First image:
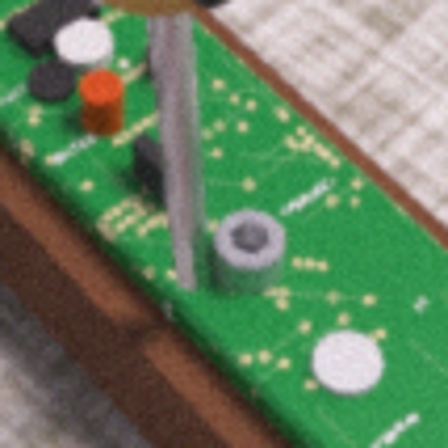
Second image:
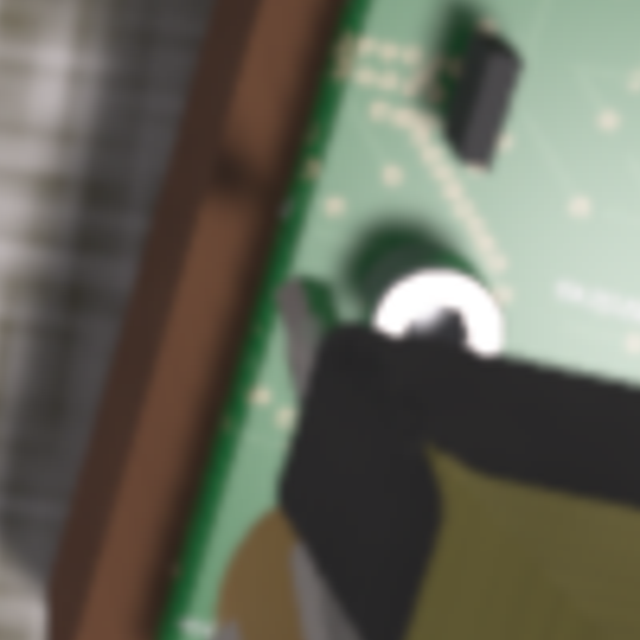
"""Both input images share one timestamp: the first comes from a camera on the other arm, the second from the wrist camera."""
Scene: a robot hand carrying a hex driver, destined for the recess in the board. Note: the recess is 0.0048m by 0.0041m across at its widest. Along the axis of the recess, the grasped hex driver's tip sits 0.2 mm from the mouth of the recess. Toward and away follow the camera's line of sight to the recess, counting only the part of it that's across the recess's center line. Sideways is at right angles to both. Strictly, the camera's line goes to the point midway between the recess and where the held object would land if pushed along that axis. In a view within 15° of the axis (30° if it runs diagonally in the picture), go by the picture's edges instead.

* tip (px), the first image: x=192, y=277
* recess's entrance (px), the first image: x=249, y=237
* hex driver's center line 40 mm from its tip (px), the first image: x=170, y=38
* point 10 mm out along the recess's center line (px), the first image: x=252, y=183
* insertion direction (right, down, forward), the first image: [0.00, 0.53, 0.85]
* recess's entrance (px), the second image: x=438, y=331
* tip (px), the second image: x=306, y=300
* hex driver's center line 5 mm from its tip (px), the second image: x=312, y=323
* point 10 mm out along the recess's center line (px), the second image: x=465, y=386
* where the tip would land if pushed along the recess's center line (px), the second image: x=305, y=299
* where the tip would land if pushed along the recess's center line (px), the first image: x=192, y=278
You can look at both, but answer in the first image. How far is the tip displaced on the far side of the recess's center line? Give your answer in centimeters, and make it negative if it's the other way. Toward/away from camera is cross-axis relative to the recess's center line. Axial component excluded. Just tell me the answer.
-0.58
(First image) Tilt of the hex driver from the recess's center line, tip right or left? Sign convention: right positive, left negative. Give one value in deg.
3
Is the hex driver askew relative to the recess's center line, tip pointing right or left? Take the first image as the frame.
right
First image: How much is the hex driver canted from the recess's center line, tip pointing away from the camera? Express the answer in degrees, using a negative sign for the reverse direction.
1
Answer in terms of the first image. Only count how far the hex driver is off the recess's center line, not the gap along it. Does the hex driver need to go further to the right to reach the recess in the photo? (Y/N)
Y
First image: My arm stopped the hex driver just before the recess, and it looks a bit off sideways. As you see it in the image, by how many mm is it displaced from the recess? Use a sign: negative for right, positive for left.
+6.3 mm
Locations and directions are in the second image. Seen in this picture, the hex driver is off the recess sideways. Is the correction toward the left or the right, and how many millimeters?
Toward the right, 6.8 mm
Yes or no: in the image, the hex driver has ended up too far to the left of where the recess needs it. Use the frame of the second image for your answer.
Yes
